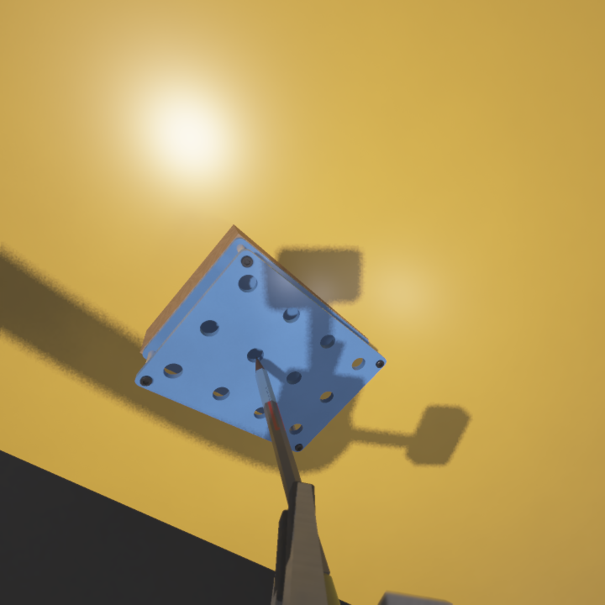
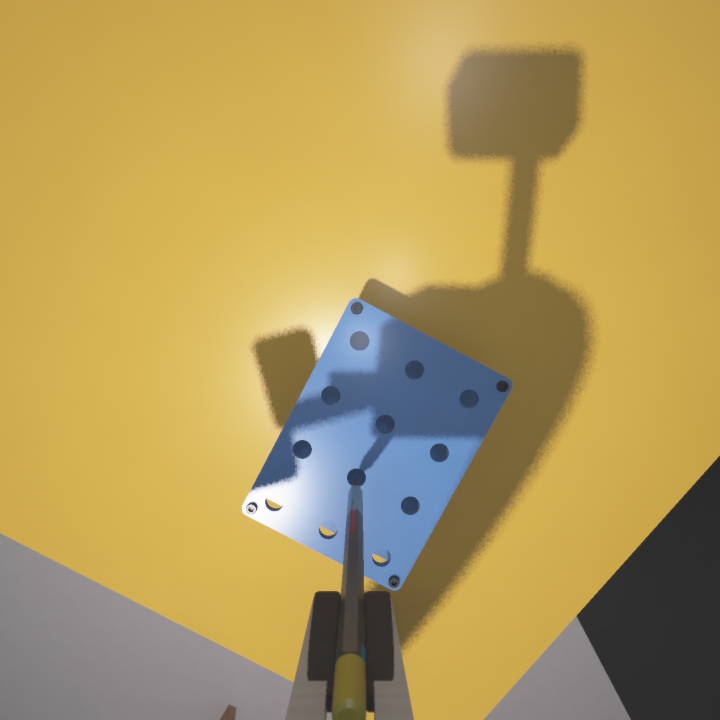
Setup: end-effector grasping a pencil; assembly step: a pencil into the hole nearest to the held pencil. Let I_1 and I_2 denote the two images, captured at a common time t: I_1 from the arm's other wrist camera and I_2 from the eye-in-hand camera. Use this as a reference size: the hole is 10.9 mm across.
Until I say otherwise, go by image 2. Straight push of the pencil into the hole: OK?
Yes. It's lined up and straight, so guide it straight in.
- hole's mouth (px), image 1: (255, 355)
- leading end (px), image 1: (256, 357)
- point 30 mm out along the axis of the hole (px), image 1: (264, 385)
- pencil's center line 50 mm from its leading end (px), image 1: (272, 415)
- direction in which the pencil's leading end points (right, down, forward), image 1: [-0.29, -0.41, 0.86]
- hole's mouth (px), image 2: (356, 477)
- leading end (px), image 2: (355, 479)
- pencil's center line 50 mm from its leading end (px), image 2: (354, 524)
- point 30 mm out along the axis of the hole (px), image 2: (355, 501)
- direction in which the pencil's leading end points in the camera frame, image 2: [0.00, -0.06, 1.00]
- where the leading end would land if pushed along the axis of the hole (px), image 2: (355, 477)
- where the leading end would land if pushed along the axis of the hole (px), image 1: (255, 355)
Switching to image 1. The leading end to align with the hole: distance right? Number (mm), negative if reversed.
-0.2
